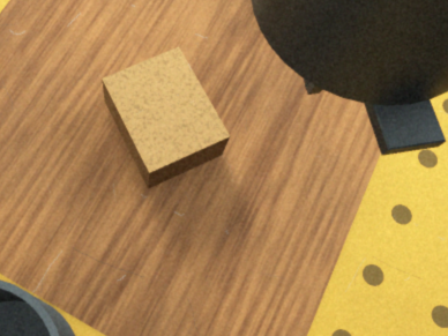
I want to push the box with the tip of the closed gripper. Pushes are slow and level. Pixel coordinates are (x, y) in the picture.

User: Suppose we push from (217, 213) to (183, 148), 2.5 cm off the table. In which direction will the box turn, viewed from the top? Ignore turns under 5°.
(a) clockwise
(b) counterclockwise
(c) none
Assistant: c
